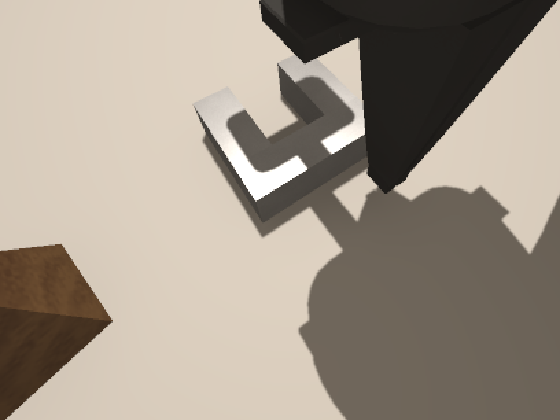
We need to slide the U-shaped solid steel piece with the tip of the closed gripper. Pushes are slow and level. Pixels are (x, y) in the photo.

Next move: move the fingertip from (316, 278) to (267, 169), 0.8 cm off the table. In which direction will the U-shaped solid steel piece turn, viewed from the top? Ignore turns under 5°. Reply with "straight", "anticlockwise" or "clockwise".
clockwise

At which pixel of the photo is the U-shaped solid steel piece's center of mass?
(291, 133)

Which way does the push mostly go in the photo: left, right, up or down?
up
